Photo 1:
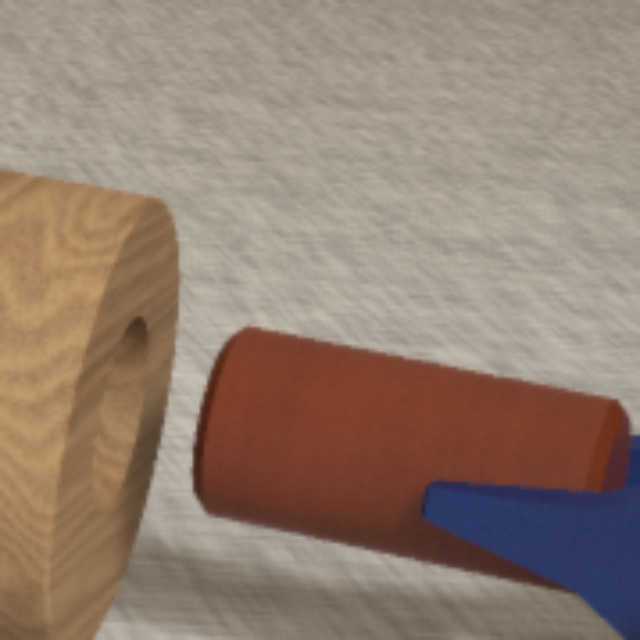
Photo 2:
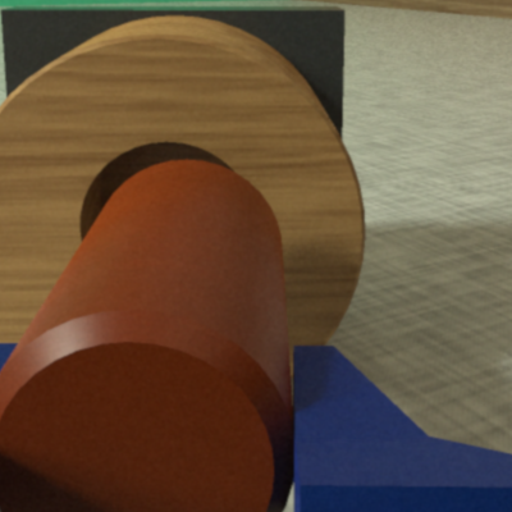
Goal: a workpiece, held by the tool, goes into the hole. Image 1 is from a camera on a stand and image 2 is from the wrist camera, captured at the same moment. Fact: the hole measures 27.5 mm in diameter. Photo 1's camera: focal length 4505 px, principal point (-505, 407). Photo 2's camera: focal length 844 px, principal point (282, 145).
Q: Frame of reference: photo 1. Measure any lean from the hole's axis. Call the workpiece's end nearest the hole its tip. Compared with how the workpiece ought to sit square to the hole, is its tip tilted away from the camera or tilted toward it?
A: Away from the camera

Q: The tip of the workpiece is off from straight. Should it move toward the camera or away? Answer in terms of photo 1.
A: toward

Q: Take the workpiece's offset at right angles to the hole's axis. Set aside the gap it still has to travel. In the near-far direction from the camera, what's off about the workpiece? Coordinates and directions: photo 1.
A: It's too far from the camera.
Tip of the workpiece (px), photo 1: (217, 418)
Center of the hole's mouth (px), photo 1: (120, 414)
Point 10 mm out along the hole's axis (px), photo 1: (191, 428)
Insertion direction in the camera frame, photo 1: [-0.92, -0.19, 0.33]
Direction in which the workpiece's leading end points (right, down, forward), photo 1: [-0.91, -0.20, 0.36]
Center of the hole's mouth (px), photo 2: (168, 227)
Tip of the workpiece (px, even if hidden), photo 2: (189, 246)
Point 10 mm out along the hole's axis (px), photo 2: (163, 248)
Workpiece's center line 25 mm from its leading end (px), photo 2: (171, 320)
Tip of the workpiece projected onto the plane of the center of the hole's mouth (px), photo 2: (193, 219)
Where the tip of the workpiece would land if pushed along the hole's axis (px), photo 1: (128, 400)
